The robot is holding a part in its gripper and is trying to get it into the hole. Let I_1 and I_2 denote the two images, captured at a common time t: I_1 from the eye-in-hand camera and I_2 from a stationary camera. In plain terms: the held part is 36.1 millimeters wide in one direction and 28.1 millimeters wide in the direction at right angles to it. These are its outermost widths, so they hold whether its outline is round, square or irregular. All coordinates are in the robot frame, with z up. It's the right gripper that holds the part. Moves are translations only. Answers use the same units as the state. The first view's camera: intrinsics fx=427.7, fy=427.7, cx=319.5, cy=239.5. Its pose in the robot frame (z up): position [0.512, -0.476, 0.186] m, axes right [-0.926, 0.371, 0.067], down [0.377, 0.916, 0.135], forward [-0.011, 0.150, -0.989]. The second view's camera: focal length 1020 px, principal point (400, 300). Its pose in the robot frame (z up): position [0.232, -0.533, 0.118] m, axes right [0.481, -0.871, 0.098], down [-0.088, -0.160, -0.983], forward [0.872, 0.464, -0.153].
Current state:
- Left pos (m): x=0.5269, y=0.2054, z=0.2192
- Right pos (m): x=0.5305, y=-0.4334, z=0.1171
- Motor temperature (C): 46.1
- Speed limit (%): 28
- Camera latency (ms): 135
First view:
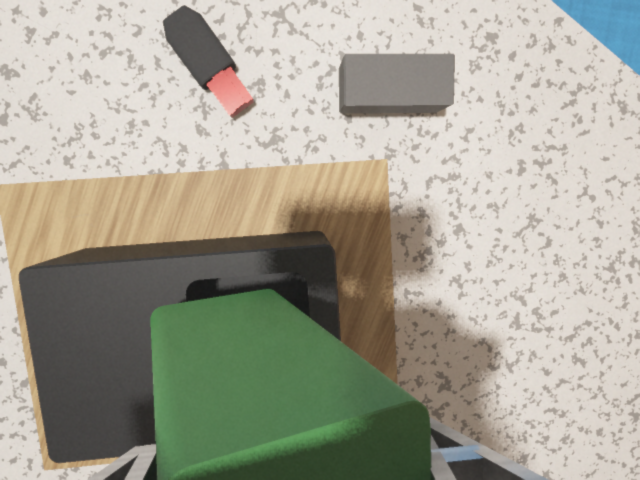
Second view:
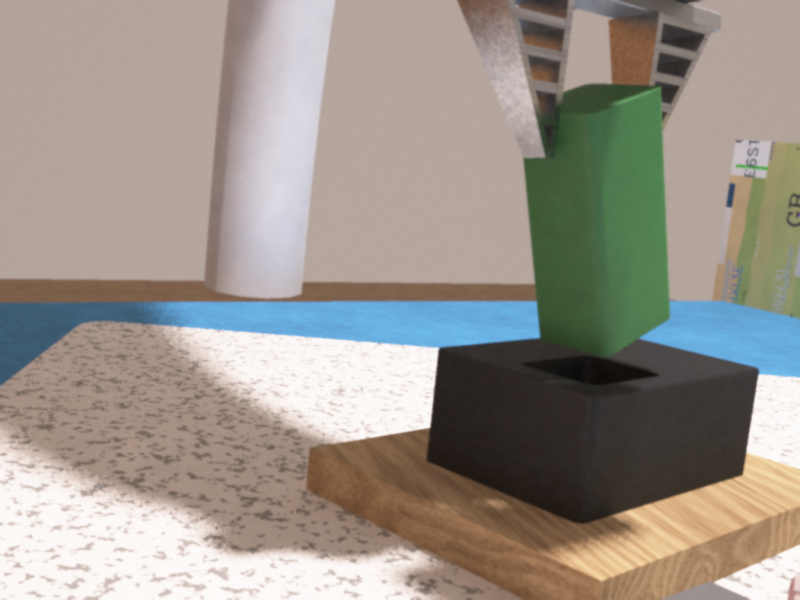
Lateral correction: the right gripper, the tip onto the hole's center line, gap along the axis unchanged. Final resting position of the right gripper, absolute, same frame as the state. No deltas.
x=0.5232, y=-0.4328, z=0.1171
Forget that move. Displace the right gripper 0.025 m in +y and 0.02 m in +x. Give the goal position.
x=0.5505, y=-0.4084, z=0.1171
